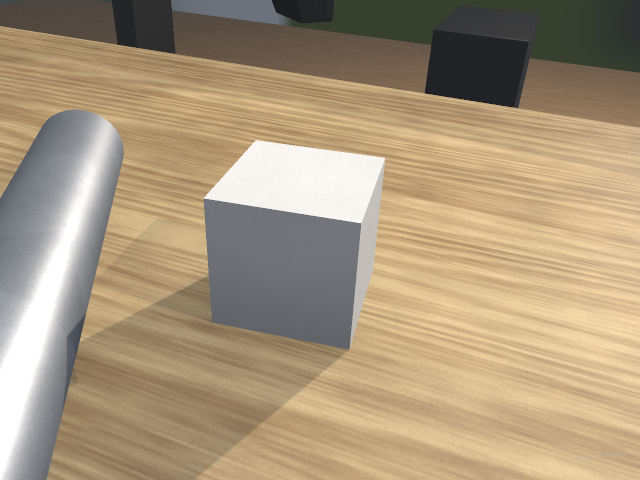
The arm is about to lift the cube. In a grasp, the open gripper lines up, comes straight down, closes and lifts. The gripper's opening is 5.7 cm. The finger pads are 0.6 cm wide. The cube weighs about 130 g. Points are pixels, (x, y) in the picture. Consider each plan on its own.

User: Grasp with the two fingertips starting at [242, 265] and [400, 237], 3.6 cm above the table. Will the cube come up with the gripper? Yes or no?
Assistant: No

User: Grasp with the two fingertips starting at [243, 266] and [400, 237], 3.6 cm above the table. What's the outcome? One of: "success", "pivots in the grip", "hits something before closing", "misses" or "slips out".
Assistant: slips out
